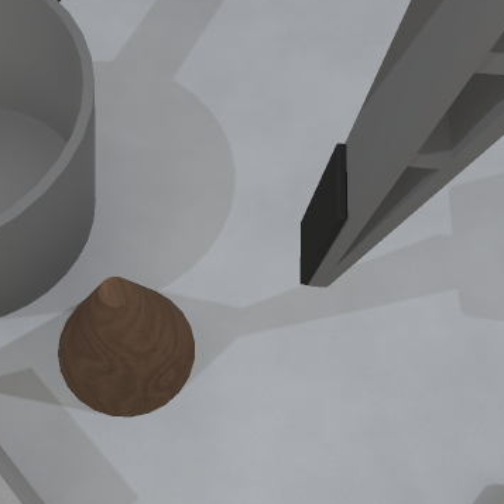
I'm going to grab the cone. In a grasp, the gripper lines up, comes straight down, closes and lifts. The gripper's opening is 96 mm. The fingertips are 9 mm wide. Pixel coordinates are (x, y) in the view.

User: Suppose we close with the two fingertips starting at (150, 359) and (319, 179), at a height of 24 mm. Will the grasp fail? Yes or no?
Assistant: Yes
